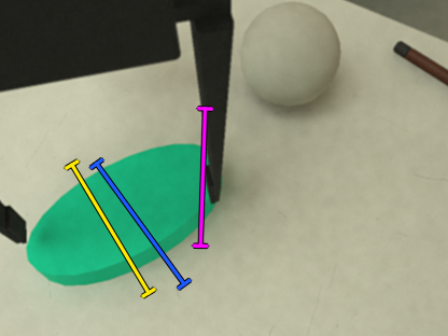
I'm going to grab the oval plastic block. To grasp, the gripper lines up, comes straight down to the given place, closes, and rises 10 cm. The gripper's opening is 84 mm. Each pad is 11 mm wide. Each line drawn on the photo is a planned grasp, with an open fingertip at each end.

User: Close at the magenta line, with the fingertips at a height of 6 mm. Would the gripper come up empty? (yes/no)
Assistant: yes
